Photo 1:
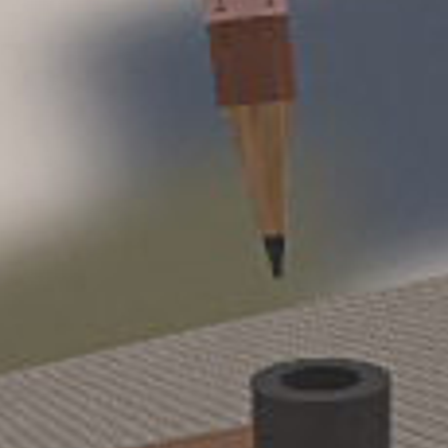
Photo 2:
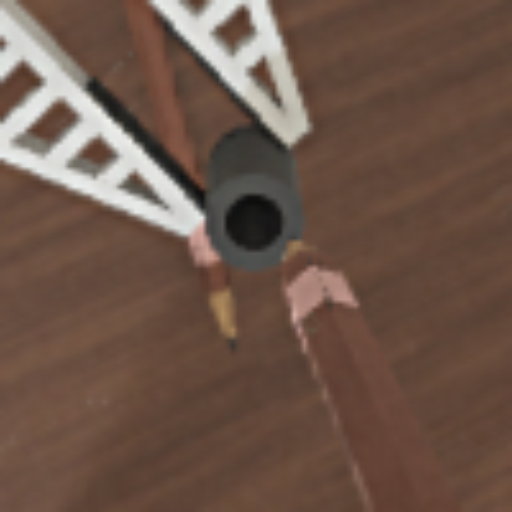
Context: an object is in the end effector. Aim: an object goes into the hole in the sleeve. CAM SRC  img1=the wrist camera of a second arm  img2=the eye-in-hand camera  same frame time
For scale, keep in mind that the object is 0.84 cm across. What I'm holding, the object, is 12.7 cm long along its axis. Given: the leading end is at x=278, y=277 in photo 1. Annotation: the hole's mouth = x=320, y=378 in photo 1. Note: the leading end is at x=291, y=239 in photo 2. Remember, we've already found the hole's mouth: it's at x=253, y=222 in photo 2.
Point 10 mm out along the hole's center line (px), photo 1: x=317, y=287
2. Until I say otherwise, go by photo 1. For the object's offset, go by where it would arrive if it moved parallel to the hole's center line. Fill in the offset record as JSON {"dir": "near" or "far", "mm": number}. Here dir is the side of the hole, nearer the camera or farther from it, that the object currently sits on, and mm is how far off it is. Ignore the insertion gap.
{"dir": "far", "mm": 3}
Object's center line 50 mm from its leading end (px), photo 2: x=342, y=353
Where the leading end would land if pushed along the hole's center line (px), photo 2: x=289, y=221
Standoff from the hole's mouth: 10 mm
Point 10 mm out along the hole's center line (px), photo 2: x=254, y=240
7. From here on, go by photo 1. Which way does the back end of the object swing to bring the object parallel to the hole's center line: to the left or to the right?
Right
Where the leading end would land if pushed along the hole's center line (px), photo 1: x=281, y=370
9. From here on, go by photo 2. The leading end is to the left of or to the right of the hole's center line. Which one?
Right
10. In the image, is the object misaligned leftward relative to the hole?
No
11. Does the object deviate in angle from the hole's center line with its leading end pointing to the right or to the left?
Left
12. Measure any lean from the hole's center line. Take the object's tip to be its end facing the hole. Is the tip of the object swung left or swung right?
It's swung left.
